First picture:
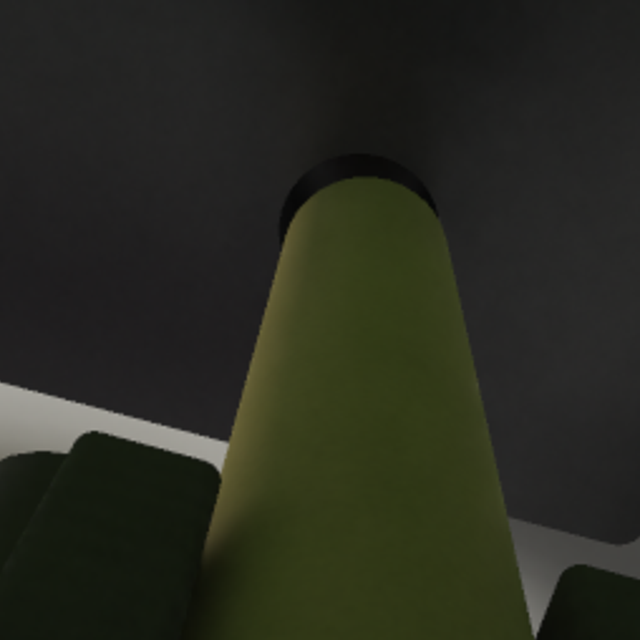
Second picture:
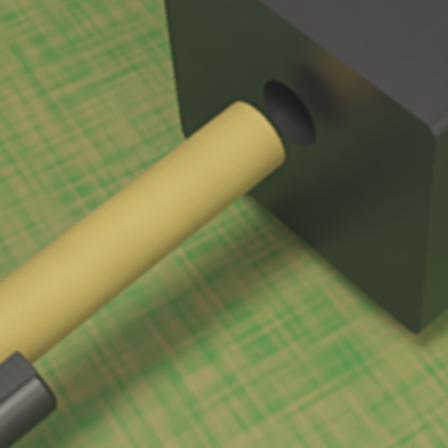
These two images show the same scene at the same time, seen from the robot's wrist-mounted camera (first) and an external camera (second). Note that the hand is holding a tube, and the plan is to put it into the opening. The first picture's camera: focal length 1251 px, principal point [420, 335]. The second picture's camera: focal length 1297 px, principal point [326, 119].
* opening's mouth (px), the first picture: [359, 232]
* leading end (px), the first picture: [366, 258]
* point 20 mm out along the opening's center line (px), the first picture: [358, 277]
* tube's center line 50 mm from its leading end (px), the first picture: [362, 386]
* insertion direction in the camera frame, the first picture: [-0.04, -0.38, 0.92]
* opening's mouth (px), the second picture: [289, 113]
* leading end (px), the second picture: [257, 133]
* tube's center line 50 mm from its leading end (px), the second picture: [130, 233]
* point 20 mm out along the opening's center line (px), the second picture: [240, 148]
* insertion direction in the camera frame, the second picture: [0.73, -0.51, 0.46]
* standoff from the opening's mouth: 12.1 mm
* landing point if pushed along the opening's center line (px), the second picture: [287, 113]
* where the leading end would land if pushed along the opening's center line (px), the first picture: [366, 232]
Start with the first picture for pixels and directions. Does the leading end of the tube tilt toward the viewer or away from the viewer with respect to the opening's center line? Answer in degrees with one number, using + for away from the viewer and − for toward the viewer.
3.7
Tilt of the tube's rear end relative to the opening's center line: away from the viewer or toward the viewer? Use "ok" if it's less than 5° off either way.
ok
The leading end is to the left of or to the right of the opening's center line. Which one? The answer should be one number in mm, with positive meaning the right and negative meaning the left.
1.0
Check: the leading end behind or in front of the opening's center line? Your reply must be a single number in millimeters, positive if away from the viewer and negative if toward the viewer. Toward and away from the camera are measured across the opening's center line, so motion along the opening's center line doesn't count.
-0.1
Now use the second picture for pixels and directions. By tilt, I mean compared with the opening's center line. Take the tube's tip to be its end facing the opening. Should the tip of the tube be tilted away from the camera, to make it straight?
Yes
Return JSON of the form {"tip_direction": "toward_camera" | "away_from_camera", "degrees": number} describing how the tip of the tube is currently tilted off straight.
{"tip_direction": "toward_camera", "degrees": 2.1}
